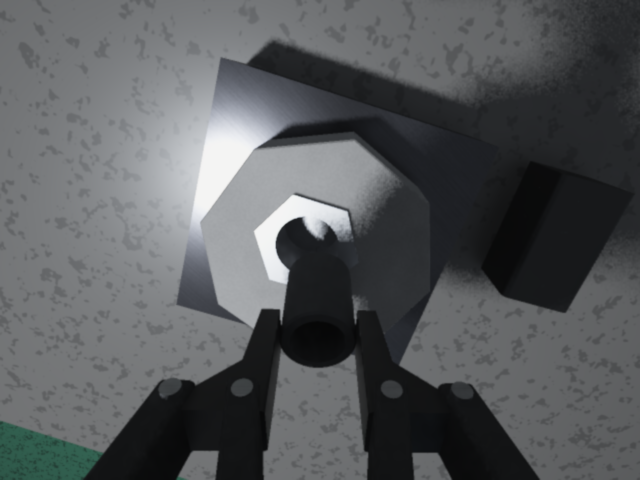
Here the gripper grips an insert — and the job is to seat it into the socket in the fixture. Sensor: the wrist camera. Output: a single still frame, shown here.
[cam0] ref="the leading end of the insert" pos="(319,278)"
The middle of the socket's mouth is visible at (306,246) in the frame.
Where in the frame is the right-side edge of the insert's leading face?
(349,283)
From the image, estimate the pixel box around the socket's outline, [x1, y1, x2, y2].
[275, 216, 339, 275]
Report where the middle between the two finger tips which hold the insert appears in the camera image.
(318,328)
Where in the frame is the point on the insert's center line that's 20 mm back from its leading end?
(318,318)
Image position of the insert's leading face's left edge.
(288,274)
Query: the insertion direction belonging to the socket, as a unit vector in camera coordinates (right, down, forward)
[0.05, -0.36, 0.93]
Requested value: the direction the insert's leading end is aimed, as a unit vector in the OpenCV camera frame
[-0.01, -0.50, 0.87]
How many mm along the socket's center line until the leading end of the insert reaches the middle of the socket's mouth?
3 mm
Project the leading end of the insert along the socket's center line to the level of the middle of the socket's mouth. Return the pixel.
(319,275)
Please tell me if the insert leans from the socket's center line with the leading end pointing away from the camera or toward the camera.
toward
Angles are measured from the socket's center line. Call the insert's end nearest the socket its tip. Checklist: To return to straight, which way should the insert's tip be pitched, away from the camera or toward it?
The tip should be pitched 8° away from the camera.
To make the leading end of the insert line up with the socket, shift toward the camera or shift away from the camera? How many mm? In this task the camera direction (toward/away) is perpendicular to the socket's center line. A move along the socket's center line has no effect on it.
10 mm toward
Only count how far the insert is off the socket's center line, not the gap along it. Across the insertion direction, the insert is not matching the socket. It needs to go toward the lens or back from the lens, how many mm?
Toward the lens, 10 mm.
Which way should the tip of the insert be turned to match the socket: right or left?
Right
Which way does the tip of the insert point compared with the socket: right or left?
Left
